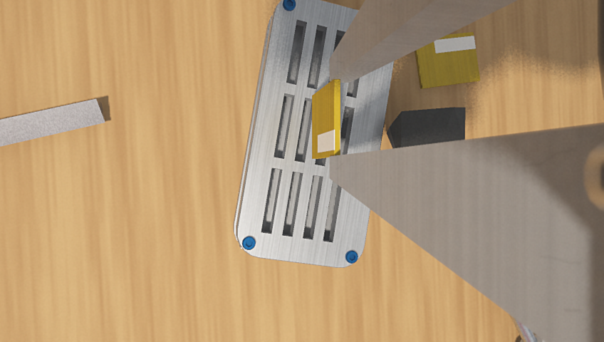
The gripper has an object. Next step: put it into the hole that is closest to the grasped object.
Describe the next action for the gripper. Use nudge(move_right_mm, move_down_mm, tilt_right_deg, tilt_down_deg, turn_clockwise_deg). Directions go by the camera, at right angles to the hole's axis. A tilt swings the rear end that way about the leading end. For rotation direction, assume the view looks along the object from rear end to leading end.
nudge(-0.6, -0.1, 2, 0, 10)
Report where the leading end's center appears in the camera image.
(314, 127)
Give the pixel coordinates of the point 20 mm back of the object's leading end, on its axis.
(327, 121)
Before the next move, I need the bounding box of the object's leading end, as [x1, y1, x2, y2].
[311, 95, 317, 158]
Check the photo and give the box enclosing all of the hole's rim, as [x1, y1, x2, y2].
[294, 97, 315, 162]
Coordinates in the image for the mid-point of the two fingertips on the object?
(338, 119)
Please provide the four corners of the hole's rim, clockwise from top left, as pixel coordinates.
(304, 97), (315, 99), (304, 162), (294, 160)
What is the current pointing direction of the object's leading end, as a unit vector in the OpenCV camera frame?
[-0.20, 0.00, 0.98]
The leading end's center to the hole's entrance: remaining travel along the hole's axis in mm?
Can't tell exactly from nearly end-on: about 8 to 28 mm. A side view would help.
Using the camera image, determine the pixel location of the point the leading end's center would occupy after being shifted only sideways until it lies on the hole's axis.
(312, 127)
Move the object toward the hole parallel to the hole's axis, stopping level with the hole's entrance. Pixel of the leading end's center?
(306, 130)
